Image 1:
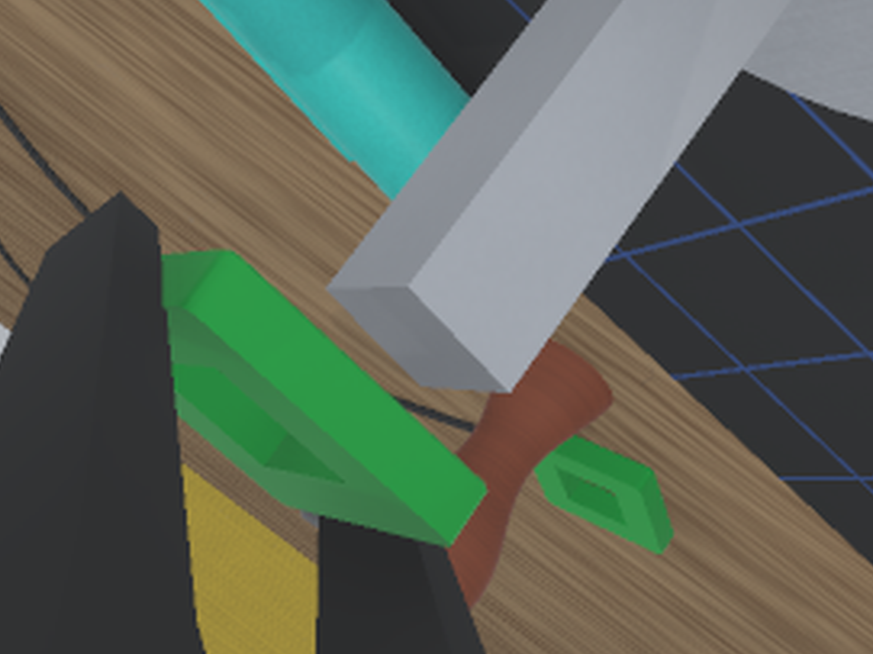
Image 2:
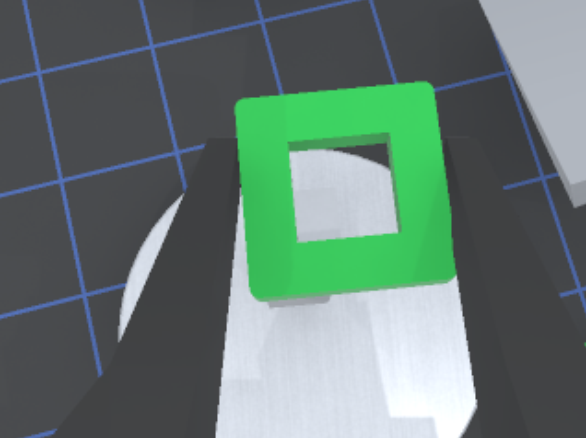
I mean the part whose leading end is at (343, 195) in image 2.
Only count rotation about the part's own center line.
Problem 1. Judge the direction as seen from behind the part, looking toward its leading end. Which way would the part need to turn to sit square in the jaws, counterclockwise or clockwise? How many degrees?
5.7 degrees clockwise

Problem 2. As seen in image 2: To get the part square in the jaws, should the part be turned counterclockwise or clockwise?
Clockwise

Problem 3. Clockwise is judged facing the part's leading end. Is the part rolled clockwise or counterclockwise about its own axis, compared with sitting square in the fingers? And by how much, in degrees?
5.7 degrees clockwise

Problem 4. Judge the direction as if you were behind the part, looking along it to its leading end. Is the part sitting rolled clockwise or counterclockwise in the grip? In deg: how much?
5.7 degrees counterclockwise
